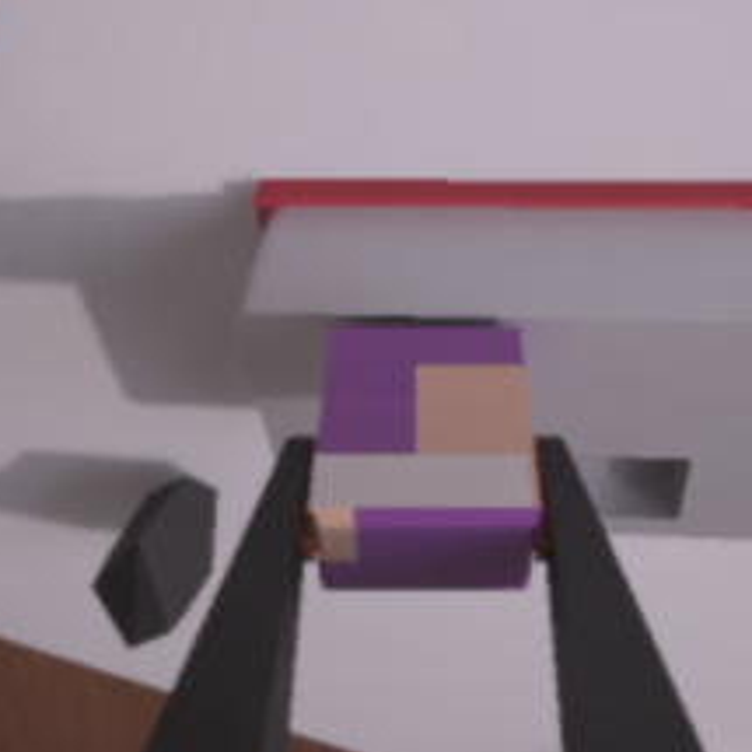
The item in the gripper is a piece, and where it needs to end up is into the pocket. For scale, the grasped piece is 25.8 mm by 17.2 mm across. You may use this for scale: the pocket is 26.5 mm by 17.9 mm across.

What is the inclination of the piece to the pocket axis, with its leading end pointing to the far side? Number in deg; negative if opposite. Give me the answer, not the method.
2
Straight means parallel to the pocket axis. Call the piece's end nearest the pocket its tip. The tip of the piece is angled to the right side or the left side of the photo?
It is angled to the left side.
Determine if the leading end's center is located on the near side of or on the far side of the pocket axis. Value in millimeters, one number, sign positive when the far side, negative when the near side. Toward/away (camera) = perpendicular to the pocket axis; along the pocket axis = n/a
-33.7
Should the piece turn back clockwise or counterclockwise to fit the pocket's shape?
counterclockwise
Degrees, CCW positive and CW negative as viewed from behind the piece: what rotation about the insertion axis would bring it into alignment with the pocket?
4°
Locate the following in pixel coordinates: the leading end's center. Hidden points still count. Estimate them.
(425, 363)
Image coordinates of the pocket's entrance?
(602, 487)
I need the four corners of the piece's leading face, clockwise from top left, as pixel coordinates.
(338, 326), (512, 326), (506, 398), (344, 398)
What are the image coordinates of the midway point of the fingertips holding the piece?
(425, 444)
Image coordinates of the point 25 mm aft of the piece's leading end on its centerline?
(424, 524)
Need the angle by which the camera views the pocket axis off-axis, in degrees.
58 degrees
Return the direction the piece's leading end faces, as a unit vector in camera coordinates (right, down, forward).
[0.00, -0.60, 0.80]
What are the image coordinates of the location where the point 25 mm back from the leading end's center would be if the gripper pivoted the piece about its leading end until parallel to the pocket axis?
(407, 528)
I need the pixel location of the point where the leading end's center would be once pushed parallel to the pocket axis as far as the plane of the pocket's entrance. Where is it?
(426, 349)
